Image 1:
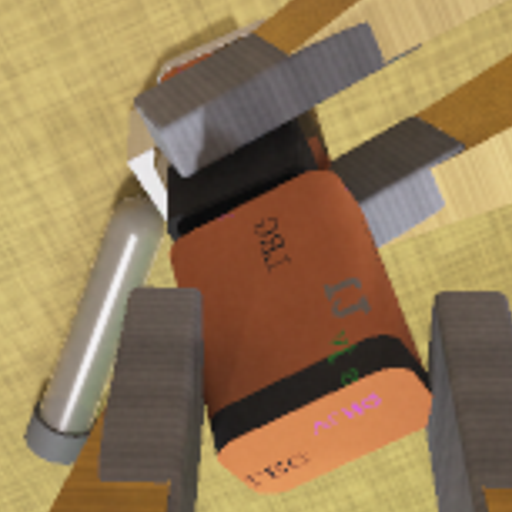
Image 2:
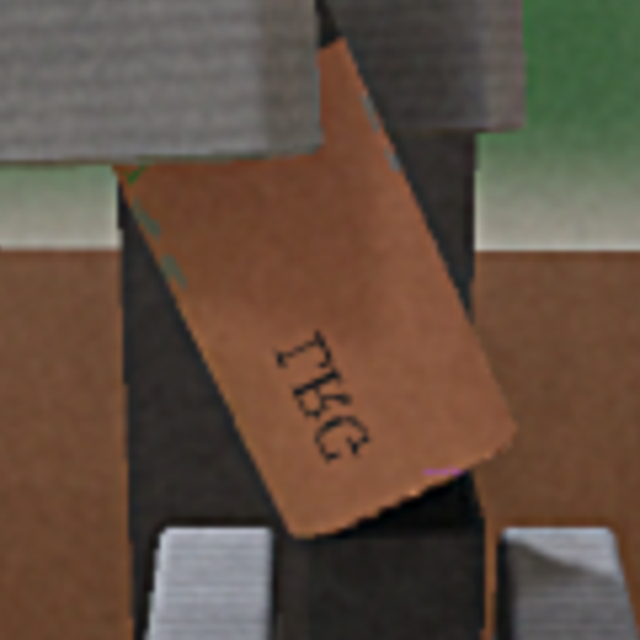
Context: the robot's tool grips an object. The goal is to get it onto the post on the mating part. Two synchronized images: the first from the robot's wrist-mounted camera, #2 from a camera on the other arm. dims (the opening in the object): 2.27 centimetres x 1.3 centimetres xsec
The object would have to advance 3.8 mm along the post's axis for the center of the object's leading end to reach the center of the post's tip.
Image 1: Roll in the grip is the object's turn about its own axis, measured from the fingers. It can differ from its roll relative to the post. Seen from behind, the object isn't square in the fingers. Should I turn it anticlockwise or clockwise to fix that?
clockwise

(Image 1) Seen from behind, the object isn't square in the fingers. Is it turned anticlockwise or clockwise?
anticlockwise

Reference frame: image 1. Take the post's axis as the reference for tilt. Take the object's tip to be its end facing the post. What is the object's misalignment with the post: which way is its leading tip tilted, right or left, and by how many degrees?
Left, 7 degrees

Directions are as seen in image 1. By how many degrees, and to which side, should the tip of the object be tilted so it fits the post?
7° to the right

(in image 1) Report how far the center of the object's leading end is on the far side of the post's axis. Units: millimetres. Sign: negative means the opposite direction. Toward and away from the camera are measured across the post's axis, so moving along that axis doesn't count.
-0.2

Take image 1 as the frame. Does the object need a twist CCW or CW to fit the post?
It needs a 6° twist CW.

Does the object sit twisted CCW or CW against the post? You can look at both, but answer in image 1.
It sits twisted 6° CCW.

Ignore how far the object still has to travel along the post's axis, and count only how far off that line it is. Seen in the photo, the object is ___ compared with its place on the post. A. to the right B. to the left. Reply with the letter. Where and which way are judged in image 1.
A

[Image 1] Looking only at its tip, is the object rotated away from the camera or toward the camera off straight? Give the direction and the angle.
Toward the camera, 23°

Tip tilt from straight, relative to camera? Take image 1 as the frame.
23° toward the camera.

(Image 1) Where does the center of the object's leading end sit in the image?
(267, 235)

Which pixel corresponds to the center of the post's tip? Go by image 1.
(250, 227)

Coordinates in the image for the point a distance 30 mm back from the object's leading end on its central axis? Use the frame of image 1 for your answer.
(323, 411)

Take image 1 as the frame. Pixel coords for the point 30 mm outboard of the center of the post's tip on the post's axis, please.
(262, 335)

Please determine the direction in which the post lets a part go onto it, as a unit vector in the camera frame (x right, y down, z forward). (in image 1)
[-0.06, -0.43, 0.90]

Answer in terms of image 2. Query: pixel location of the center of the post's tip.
(391, 487)

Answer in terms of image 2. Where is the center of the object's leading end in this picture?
(386, 447)

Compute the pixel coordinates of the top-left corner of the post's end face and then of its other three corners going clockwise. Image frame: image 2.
(307, 444), (464, 444), (488, 537), (305, 537)

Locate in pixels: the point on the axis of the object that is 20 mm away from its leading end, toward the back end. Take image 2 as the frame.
(268, 195)

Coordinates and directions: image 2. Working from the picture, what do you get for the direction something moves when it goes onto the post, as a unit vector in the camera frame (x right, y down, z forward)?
[0.00, 0.96, 0.28]

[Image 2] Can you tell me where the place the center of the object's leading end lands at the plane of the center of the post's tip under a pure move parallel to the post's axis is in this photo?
(385, 497)

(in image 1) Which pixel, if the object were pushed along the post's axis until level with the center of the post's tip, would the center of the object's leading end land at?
(265, 223)
